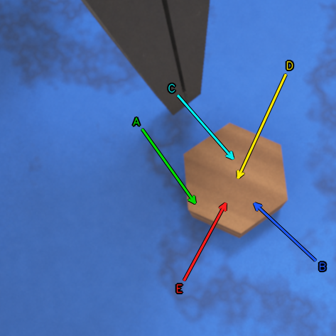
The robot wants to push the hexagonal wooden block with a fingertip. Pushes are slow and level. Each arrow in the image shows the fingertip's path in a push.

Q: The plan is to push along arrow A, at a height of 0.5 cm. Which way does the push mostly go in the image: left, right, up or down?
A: down

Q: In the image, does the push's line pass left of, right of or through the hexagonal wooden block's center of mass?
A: Left of it

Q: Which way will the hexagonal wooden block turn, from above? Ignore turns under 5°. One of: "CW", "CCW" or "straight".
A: CCW
